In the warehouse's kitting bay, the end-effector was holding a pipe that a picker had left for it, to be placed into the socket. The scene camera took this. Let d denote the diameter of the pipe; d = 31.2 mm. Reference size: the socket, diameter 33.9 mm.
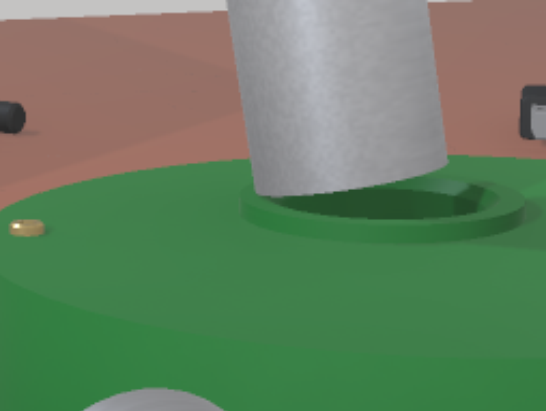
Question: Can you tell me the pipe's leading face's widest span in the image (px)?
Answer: 194 px
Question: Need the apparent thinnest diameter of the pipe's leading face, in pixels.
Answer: 24 px
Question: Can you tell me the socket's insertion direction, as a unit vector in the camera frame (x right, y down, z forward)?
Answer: [-0.01, 0.94, 0.34]
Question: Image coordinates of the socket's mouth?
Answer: (381, 195)
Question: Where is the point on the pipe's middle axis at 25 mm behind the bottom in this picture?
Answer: (329, 19)
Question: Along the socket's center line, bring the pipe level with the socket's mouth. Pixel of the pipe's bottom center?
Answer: (350, 195)
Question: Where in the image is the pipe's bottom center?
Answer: (351, 176)
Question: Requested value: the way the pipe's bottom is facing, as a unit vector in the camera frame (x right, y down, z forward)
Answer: [0.16, 0.95, 0.26]
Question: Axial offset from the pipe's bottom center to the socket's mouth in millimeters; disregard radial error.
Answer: 3.0 mm
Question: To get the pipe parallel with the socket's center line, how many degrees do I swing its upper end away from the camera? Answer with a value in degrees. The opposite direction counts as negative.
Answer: -3.3
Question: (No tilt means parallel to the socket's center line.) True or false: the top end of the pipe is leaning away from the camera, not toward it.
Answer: True
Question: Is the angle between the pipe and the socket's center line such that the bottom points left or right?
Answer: Right
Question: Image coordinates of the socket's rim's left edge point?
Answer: (277, 193)
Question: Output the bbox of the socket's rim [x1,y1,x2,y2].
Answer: [276, 176, 487, 216]
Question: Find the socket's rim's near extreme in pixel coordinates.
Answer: (381, 216)
